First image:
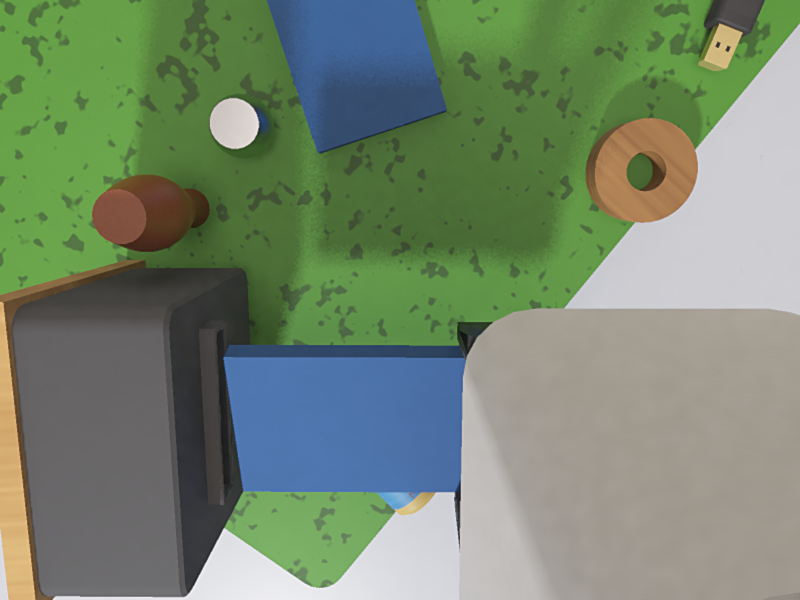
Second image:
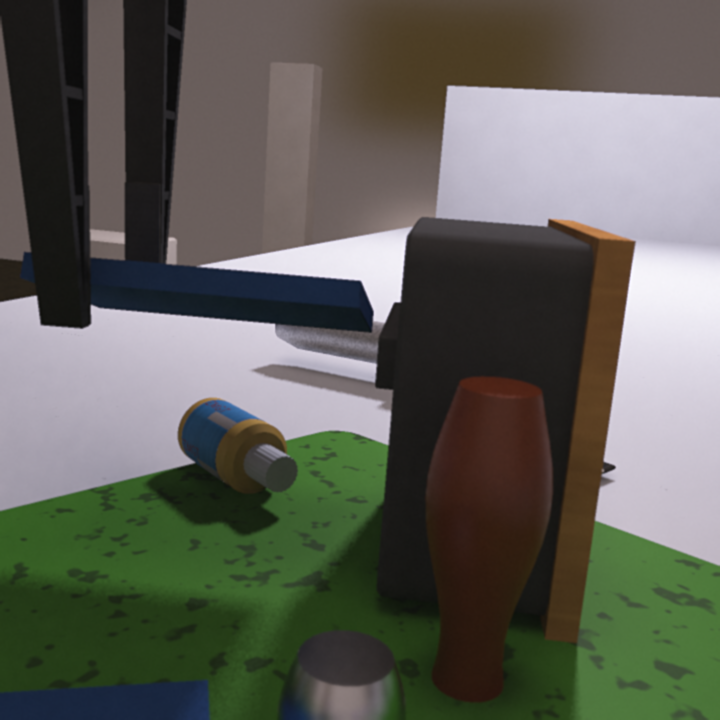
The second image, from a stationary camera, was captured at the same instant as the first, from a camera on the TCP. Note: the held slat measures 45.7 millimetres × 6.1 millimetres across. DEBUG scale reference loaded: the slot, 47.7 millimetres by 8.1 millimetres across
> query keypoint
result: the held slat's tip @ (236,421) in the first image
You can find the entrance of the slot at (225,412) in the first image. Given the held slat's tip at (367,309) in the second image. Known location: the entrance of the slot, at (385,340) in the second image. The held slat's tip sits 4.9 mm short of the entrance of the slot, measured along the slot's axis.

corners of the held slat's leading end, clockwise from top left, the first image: (228,344), (247,476), (243,491), (223,357)
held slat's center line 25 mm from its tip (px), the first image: (326,421)
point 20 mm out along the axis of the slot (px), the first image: (295,412)
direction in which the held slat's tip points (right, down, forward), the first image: [-1.00, 0.00, 0.01]
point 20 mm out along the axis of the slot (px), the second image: (305,332)
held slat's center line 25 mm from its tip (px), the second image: (267,300)
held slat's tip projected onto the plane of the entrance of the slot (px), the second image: (387,311)
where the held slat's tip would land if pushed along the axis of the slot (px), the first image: (218,421)

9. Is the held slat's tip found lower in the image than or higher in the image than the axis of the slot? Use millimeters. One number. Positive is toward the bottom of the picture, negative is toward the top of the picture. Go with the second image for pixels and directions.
-7

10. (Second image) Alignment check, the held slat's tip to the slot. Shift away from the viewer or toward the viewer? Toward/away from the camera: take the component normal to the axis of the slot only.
away

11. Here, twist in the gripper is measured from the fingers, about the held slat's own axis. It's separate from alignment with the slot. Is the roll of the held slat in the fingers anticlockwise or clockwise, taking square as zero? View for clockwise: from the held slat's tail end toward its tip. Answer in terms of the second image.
anticlockwise

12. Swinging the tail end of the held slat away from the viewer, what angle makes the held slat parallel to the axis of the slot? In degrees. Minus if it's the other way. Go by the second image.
0

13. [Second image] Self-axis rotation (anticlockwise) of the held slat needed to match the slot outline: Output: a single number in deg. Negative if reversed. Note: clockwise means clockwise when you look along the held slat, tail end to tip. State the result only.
-18
